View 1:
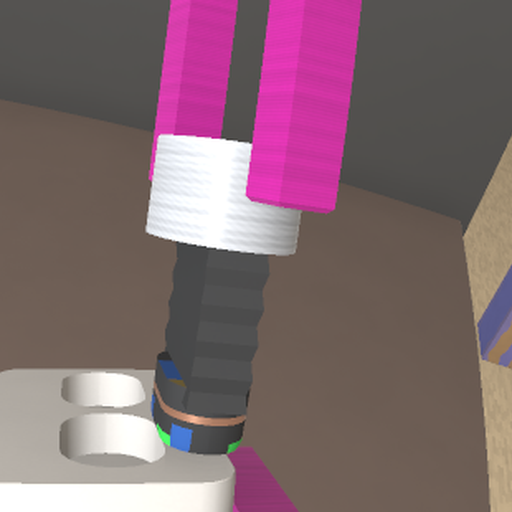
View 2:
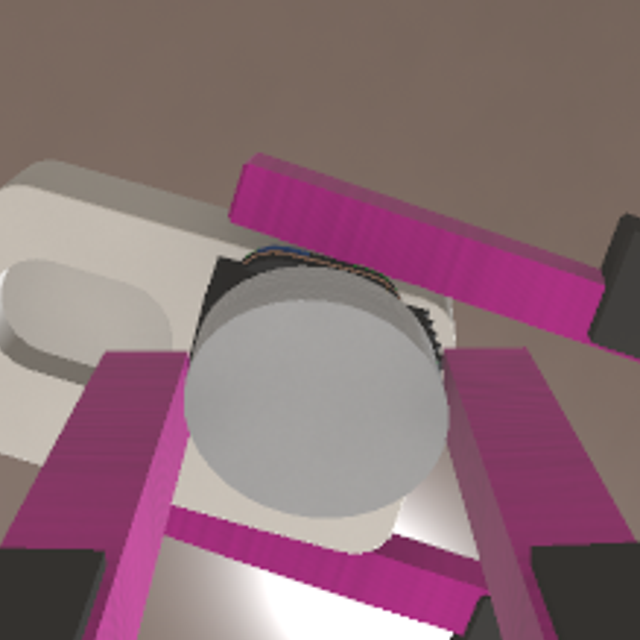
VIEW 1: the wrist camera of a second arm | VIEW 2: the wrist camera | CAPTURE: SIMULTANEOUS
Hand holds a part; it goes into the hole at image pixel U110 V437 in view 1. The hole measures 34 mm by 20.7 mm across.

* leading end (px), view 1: [193, 428]
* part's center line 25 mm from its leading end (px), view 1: [210, 309]
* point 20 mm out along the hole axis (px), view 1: [112, 341]
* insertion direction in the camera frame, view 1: [-0.03, 0.97, 0.25]
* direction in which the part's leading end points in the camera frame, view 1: [-0.12, 0.95, 0.28]
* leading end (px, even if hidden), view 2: [315, 302]
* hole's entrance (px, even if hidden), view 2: [290, 388]
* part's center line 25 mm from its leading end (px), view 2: [315, 342]
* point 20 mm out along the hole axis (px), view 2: [280, 434]
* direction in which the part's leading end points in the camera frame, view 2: [-0.03, -0.19, 0.98]
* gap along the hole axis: 2.0 mm
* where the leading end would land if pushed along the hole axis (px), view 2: [316, 298]
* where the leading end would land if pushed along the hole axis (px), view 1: [192, 437]
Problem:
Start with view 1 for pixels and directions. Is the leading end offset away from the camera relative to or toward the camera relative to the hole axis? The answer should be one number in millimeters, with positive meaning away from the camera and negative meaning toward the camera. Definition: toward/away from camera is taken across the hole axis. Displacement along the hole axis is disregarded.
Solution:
2.0
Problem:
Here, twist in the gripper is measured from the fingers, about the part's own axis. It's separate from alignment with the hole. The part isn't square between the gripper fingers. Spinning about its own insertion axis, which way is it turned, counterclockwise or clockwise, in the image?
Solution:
clockwise
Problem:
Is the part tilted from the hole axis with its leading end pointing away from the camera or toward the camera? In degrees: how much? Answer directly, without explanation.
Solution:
2 degrees away
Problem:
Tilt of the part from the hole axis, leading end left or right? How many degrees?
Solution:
5 degrees left
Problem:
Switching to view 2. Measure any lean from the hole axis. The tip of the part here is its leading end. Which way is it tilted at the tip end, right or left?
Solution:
left
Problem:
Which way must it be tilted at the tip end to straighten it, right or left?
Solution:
right
